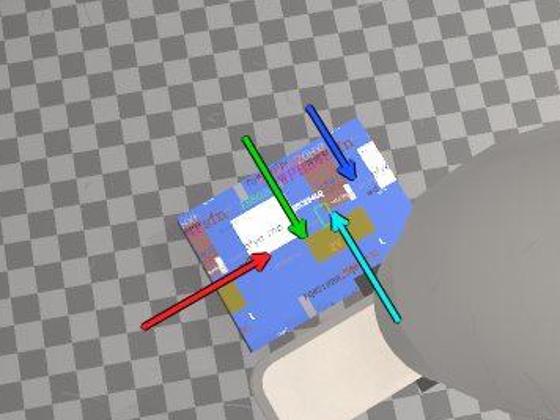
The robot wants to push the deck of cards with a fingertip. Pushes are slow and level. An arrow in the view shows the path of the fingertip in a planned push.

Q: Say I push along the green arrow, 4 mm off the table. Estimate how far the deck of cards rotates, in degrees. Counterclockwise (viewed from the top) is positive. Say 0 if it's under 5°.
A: 0
